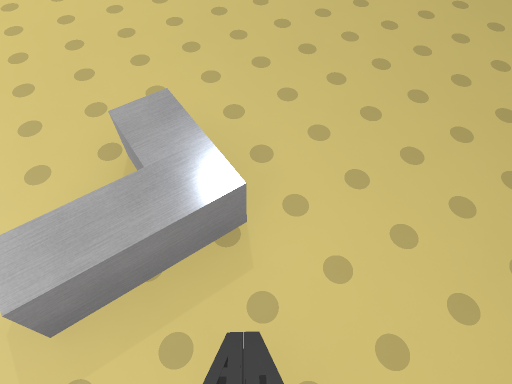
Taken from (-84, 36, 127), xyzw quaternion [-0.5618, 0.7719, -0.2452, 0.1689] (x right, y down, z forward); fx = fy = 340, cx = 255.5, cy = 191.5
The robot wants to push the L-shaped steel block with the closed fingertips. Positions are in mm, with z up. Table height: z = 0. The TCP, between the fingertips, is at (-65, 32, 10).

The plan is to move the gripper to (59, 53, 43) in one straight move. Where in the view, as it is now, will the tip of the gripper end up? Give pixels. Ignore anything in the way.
(107, 47)

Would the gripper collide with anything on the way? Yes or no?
Yes

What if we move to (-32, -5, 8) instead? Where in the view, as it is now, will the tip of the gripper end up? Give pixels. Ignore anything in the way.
(309, 233)
